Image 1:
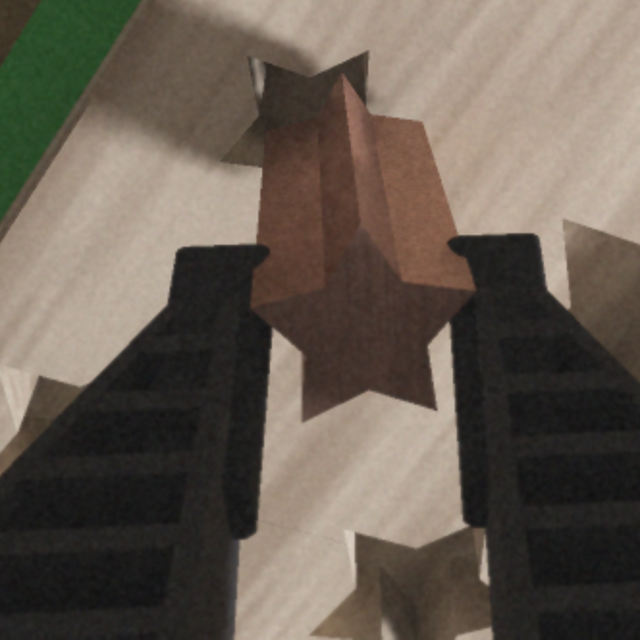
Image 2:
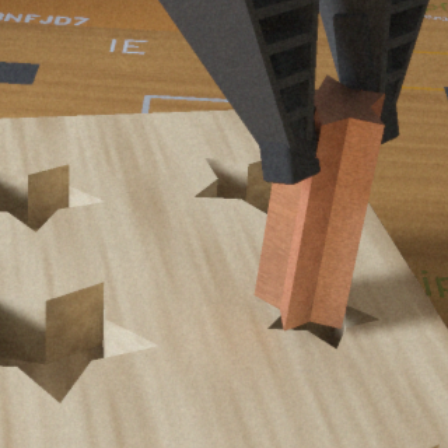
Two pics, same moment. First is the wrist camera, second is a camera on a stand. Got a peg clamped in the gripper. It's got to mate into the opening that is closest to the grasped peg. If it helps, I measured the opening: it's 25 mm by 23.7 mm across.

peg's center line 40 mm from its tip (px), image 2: (333, 144)
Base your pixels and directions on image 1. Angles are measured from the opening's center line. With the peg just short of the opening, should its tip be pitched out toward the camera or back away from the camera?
Out toward the camera
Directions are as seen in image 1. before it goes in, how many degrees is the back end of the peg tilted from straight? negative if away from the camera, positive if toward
+7°
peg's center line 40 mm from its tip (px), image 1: (360, 285)
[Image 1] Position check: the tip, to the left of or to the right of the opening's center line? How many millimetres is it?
right, 4 mm
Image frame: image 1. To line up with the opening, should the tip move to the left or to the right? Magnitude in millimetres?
left, 4 mm
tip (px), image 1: (345, 150)
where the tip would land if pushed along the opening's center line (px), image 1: (345, 138)
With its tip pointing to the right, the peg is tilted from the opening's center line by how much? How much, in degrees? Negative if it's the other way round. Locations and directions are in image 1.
-2
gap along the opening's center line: 4 mm
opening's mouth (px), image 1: (313, 128)
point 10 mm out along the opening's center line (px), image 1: (311, 162)
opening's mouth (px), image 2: (319, 313)
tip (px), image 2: (303, 303)
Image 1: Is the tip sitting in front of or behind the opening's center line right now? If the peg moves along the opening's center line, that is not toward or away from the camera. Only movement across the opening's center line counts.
behind
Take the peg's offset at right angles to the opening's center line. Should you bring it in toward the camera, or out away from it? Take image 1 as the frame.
In toward the camera
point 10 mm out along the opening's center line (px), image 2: (323, 273)
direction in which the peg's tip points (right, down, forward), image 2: [-0.14, 0.86, 0.49]
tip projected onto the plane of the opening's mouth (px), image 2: (301, 317)
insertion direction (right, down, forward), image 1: [-0.08, -0.37, 0.93]
